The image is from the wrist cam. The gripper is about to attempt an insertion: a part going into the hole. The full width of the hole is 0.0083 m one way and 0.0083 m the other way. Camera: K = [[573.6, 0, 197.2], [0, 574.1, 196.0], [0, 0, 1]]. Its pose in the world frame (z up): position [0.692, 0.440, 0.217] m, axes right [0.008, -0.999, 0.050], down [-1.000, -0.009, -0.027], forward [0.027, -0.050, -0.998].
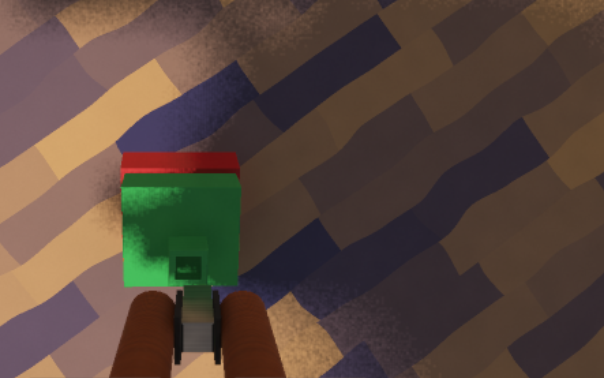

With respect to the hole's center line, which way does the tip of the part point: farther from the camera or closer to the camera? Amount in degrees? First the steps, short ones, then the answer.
If it were straight, the part would be seen about 28° from end-on
It's seen about 22° from end-on
Its rear end leans 28 - 22 = 6° closer to the camera, so its tip points farther from the camera
Answer: Farther, 6 degrees
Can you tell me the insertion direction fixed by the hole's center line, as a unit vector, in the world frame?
[0.33, 0.00, -0.94]
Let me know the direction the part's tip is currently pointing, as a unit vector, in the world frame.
[0.23, -0.04, -0.97]
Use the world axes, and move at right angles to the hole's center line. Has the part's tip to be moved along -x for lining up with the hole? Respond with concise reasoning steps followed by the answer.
Move right ≈ -2.0 mm, along [0.10, -0.99, 0.03]
Move farther from the camera ≈ 1.6 mm, along [-0.94, -0.10, -0.33]
x: -2.0 × 0.1 + 1.6 × -0.94 = -1.7 mm
Answer: Yes
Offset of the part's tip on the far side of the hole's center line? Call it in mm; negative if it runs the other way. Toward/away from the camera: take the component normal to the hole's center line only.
-1.6
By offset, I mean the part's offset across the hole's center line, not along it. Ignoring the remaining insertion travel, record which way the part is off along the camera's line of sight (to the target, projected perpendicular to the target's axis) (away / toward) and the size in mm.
Toward, 1.6 mm
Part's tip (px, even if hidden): (197, 297)
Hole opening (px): (188, 268)
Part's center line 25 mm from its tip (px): (197, 336)
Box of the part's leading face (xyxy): [185, 285, 209, 308]
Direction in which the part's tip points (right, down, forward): [0.00, -0.20, 0.98]
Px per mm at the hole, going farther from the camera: 2.8
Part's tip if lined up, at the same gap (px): (191, 303)
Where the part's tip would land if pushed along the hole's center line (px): (194, 263)
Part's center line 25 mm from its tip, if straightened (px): (202, 346)
